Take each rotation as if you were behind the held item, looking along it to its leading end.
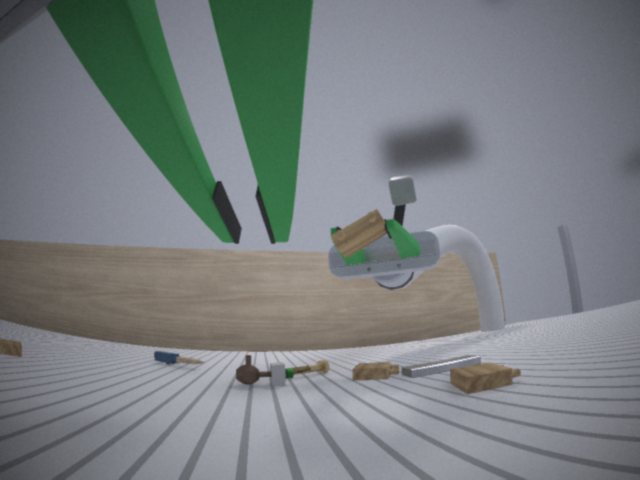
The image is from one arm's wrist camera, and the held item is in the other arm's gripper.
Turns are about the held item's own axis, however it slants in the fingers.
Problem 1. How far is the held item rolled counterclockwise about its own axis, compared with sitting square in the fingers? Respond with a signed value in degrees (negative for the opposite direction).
-25
